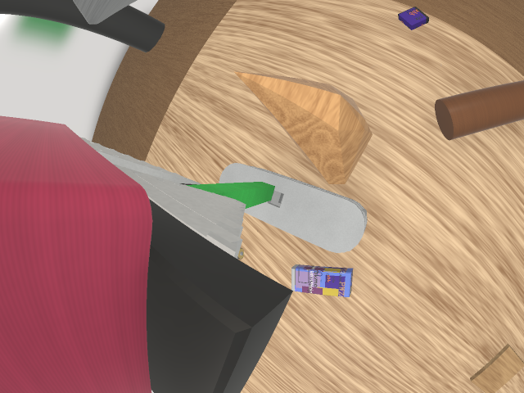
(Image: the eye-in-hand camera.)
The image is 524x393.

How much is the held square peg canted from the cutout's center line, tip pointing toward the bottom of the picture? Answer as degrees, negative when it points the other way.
-5
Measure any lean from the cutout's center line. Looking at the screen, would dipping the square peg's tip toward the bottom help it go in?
Yes
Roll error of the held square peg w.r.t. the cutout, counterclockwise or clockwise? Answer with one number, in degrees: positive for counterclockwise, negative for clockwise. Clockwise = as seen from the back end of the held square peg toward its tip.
0
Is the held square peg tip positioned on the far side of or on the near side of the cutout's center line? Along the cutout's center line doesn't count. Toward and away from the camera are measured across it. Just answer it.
Far side
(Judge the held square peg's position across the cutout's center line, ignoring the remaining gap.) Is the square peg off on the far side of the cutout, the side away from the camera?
Yes
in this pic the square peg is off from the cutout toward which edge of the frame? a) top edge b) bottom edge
a
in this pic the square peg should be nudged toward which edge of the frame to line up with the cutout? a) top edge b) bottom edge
b
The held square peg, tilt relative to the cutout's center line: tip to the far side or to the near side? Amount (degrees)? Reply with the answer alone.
11 degrees to the far side
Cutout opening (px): (275, 198)
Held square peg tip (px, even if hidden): (266, 190)
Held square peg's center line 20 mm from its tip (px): (255, 192)
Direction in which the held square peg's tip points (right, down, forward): [0.33, -0.08, 0.94]
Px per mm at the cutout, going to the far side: 1.4
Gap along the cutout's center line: 6.5 mm
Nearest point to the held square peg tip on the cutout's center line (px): (270, 198)
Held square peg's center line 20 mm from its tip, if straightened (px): (248, 189)
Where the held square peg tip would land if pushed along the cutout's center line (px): (271, 191)
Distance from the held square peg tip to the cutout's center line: 5.7 mm
